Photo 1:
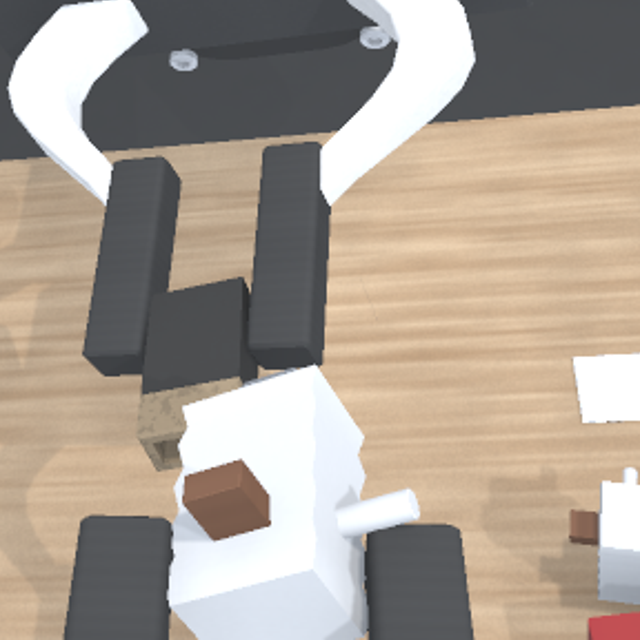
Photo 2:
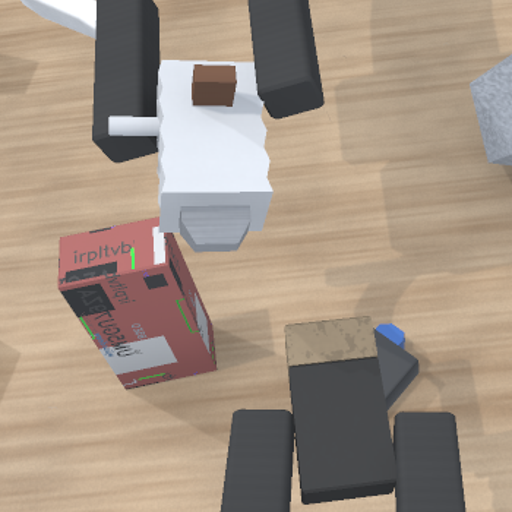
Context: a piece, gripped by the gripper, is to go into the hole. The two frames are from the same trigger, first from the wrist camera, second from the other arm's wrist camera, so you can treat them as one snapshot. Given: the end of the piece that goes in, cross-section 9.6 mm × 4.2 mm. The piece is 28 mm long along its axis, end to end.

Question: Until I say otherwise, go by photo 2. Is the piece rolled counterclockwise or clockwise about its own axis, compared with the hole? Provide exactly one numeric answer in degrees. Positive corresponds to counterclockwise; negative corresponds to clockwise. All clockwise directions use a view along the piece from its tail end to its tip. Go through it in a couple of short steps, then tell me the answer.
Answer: Across its tip, its midline runs from (195, 248) to (237, 247)
Matched to the hole, that would run from (195, 249) to (237, 245)
So it's rolled about 9° counterclockwise
=> 9
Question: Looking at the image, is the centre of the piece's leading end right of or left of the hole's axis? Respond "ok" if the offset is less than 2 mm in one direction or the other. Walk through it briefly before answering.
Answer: Tip at (216, 247), hole at (327, 328)
Gap along the axis ≈ 6.8 mm
Pushed straight in, it lands at (219, 292)
Its miss has a component of 103.2 px left
Scale that way ≈ 7.02 px/mm
Offset = 103.2 / 7.02 = 14.7 mm
=> Left
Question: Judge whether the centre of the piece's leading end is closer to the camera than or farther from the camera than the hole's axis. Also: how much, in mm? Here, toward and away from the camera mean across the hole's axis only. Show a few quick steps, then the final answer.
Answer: Photo 2: tip at (216, 247), hole at (327, 328)
Photo 1: tip at (274, 382), hole at (196, 447)
Let g be the gap along the axis, d the offset away from photo 2's camera, and s the offset to the right in photo 2
s ≈ -14.7 mm
In photo 2 it looks 13.0 mm out along the axis: 0.93 g - 0.38 d - 0.02 s = 13.0
In photo 1 it looks -7.3 mm out along the axis: 0.8 g + 0.57 d + 0.21 s = -7.3
Solving: g = 6.8 mm, d = -16.9 mm
=> 16.9 mm closer
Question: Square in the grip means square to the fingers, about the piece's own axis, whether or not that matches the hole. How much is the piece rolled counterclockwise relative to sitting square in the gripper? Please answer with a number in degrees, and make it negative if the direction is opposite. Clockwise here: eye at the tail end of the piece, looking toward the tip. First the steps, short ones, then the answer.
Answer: Across its tip, its midline runs from (195, 248) to (237, 247)
Square in the fingers, that would run from (197, 252) to (236, 242)
So it's rolled about 27° counterclockwise
=> 27
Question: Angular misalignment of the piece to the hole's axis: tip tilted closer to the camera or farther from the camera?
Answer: Farther
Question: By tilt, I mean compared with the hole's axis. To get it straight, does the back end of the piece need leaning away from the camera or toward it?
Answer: Away from the camera
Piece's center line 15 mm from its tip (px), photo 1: (271, 497)
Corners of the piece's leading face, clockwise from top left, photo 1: (245, 382), (294, 367), (304, 382), (255, 397)
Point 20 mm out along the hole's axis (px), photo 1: (186, 598)
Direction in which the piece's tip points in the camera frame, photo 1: [0.06, -0.58, 0.82]
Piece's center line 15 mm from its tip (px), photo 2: (210, 155)
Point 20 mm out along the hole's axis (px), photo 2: (311, 215)
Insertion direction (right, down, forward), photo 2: [0.13, 0.82, -0.55]
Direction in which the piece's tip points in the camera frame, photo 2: [0.12, 0.85, -0.51]
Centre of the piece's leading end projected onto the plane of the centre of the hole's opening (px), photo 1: (275, 334)
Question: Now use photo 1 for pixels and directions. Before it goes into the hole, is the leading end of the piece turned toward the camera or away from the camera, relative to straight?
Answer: away
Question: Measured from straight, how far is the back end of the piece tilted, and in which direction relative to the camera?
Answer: 3°, toward the camera
